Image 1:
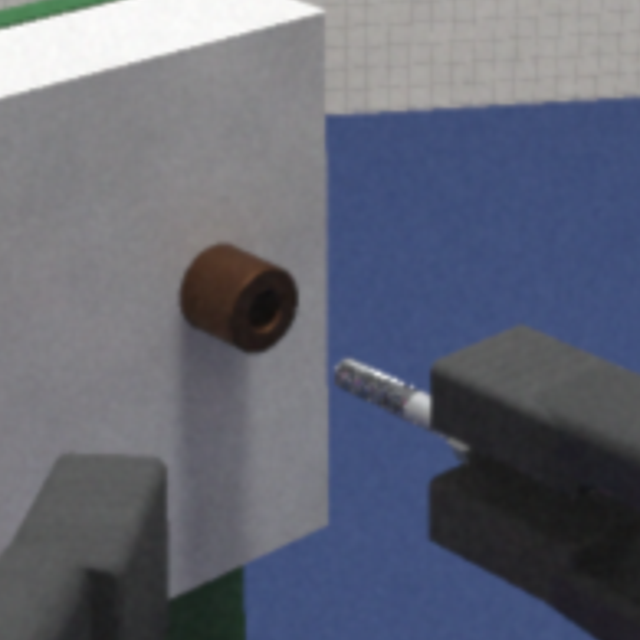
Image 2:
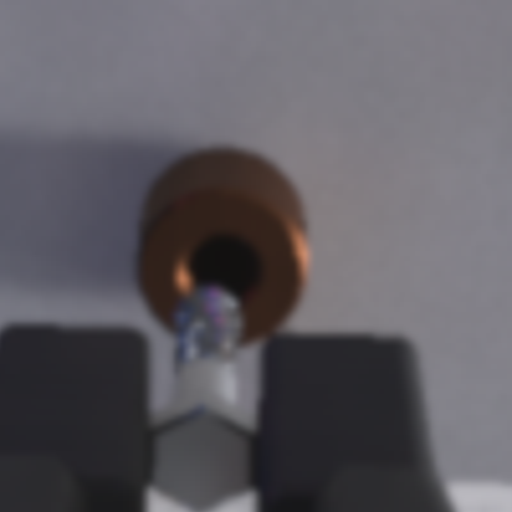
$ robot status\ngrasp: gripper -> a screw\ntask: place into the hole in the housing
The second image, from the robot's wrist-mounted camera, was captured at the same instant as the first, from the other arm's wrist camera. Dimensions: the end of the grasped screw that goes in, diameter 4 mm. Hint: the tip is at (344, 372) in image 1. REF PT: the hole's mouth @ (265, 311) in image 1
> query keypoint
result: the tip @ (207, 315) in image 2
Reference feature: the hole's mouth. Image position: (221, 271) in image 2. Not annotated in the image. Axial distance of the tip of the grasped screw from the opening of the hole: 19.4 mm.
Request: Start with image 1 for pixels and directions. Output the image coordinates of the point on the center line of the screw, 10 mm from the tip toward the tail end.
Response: (398, 399)
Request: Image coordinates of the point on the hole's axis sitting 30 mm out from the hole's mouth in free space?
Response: (422, 385)
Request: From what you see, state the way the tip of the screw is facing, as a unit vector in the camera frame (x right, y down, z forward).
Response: [-0.71, -0.35, 0.62]
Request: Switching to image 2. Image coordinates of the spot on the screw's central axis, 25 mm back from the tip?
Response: (201, 461)
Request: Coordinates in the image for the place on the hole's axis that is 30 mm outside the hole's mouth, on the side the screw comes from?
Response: (217, 426)
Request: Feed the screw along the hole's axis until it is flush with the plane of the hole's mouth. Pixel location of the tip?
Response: (210, 224)
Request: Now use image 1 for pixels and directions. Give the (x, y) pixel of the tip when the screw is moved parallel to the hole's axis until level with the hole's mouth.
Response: (245, 324)
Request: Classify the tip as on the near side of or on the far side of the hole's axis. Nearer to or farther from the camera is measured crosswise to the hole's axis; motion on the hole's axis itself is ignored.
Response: Near side
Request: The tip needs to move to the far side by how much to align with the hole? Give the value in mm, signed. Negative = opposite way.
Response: +2
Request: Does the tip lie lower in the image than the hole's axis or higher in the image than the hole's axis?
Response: Lower
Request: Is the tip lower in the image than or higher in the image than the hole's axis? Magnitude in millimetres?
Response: Lower, 3 mm
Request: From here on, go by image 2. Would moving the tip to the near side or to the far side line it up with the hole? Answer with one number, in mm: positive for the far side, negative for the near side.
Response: +4
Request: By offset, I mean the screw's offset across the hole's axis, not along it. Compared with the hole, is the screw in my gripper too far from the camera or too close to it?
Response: It's too close to the camera.
